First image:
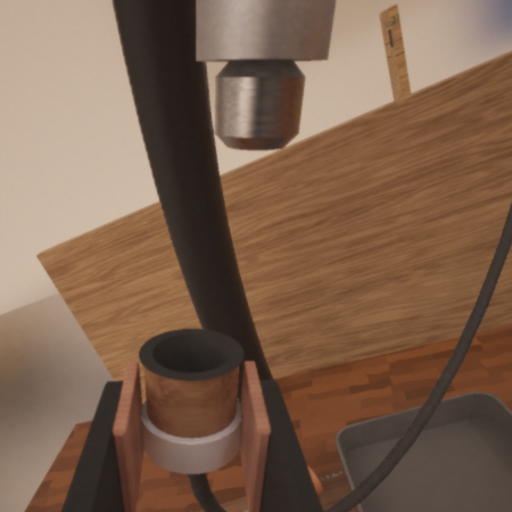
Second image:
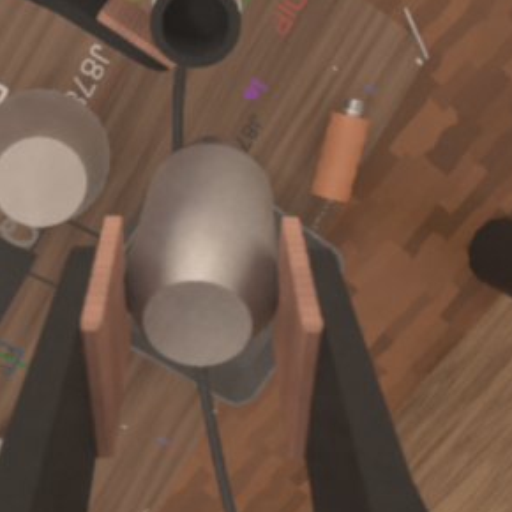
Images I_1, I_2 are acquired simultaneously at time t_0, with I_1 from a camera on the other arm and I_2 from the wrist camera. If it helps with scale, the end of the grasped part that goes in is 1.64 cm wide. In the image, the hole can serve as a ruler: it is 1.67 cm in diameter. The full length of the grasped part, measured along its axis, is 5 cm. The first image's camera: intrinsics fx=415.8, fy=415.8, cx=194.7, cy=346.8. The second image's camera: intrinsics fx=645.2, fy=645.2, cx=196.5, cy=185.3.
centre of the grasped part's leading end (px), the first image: (255, 146)
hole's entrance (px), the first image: (191, 352)
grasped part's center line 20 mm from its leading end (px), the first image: (263, 18)
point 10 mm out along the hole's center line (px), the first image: (191, 309)
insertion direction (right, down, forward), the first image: [0.00, 0.88, 0.48]
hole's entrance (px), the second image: (195, 24)
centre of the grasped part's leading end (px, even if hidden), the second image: (213, 167)
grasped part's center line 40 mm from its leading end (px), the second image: (201, 283)
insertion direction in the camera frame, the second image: [0.01, -0.51, 0.86]
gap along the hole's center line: 39.0 mm
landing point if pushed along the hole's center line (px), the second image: (211, 94)
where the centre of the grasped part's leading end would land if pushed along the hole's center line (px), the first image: (244, 324)
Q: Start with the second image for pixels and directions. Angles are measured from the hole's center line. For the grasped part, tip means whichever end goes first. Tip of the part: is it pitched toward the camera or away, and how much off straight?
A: Away, 2.7°
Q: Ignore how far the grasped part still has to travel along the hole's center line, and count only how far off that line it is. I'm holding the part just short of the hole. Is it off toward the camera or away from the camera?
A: It's off away from the camera.
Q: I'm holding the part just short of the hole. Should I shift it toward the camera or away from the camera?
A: I should shift it toward the camera.
